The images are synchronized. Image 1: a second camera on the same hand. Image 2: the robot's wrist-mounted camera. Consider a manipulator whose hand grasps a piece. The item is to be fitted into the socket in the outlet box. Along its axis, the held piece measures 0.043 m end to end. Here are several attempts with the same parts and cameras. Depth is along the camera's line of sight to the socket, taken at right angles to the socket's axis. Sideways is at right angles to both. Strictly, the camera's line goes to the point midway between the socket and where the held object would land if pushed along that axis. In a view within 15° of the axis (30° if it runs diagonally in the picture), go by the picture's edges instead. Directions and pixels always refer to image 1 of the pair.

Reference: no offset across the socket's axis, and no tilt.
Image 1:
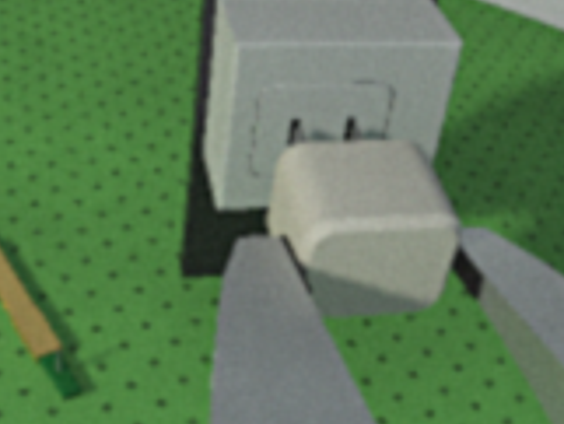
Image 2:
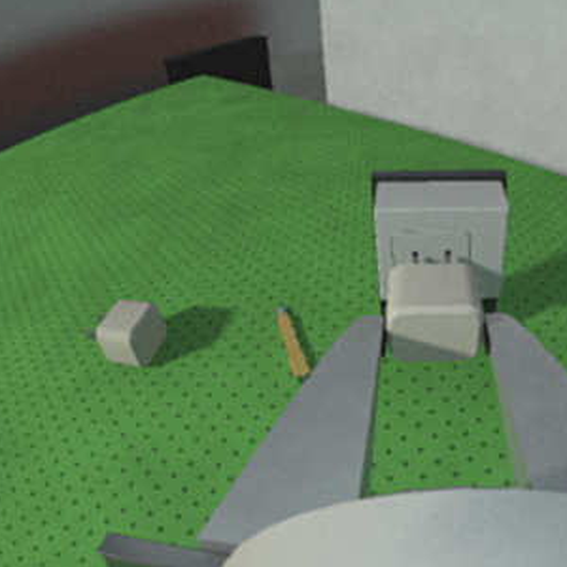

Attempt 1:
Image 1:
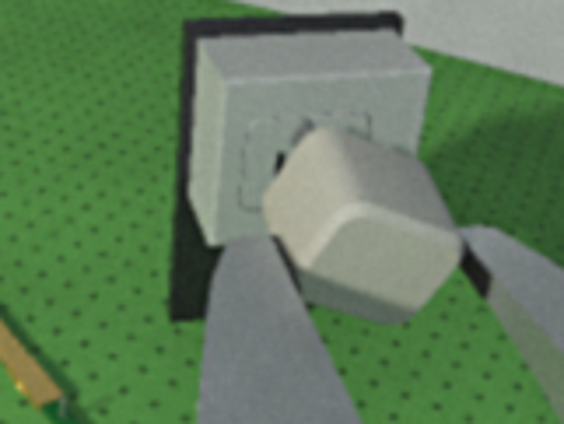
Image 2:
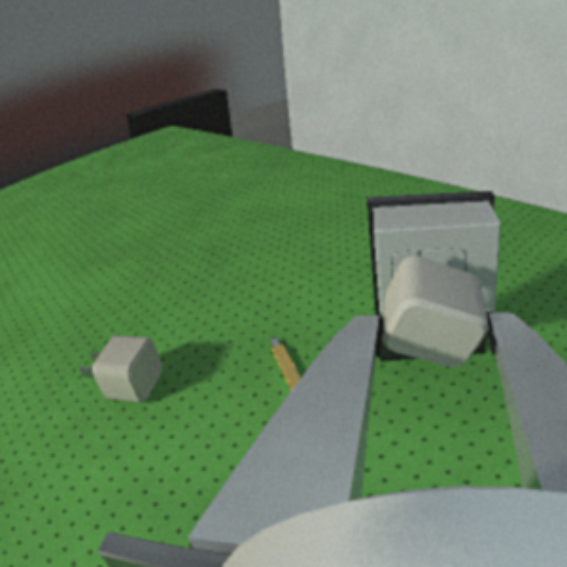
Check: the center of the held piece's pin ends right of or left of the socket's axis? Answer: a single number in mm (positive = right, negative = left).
6.5

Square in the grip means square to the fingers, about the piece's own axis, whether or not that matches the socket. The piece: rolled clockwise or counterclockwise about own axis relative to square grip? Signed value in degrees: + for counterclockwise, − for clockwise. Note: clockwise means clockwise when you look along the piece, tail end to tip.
-24

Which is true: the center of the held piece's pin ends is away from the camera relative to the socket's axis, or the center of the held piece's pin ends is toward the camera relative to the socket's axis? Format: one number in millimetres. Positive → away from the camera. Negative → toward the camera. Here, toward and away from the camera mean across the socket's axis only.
-9.2

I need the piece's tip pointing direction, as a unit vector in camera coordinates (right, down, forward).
[-0.01, -0.56, 0.83]

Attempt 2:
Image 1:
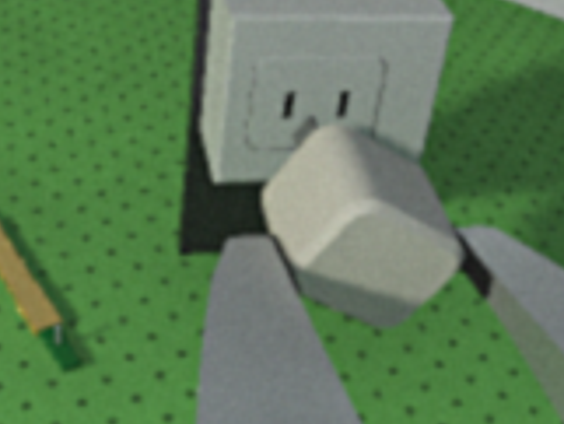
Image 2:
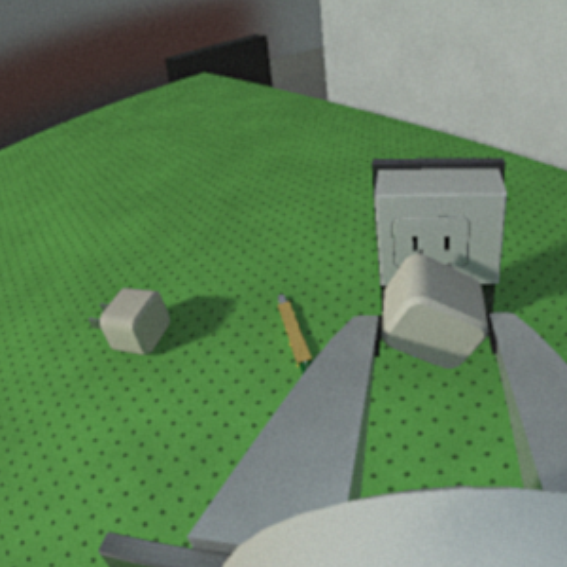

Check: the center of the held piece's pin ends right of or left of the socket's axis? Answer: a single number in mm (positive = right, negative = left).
-1.1

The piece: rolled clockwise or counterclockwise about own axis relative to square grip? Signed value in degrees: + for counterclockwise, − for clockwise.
-31

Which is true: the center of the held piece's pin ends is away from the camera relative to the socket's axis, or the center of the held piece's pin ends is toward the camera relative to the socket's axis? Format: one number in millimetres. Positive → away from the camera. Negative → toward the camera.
2.2

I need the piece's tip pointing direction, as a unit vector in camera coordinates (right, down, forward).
[-0.01, -0.56, 0.83]

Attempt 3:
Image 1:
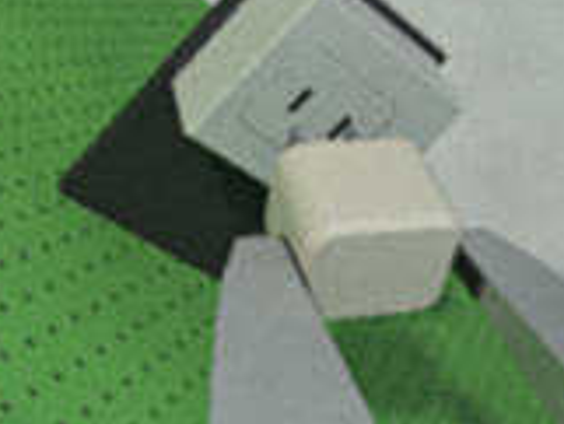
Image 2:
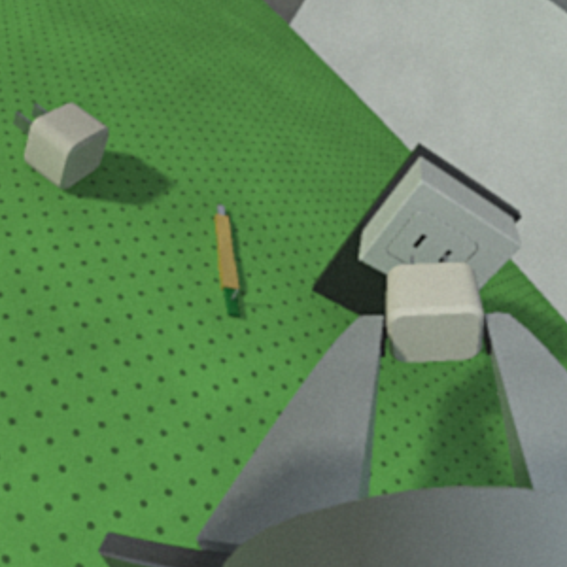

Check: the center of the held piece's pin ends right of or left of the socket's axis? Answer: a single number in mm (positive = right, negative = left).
-2.1

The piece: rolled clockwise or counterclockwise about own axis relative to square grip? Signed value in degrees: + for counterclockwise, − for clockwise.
0

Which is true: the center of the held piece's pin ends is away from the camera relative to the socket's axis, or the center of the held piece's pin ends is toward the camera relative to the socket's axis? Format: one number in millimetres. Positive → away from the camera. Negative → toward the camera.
0.0

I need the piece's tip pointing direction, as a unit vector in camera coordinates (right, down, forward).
[-0.05, -0.57, 0.82]

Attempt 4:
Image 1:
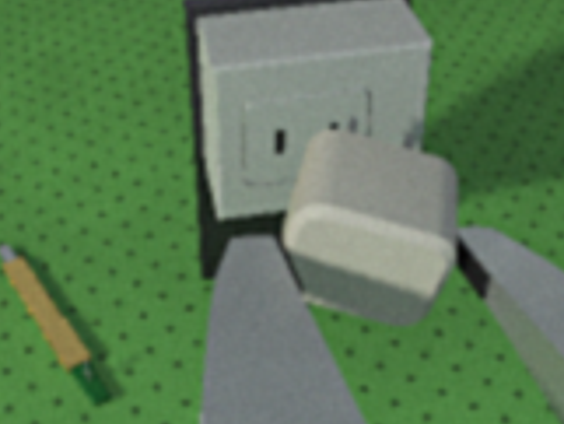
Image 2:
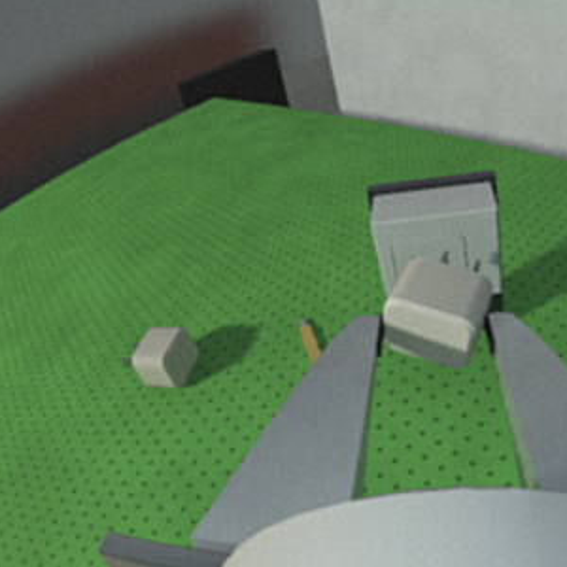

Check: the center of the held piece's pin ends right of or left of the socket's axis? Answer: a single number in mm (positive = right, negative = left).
15.0

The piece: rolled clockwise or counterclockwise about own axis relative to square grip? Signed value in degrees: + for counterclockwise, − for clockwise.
-6

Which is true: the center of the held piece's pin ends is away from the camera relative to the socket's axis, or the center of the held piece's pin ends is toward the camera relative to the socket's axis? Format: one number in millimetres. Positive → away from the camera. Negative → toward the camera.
-3.1

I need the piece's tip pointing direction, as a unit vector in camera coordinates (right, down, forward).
[0.33, -0.57, 0.75]
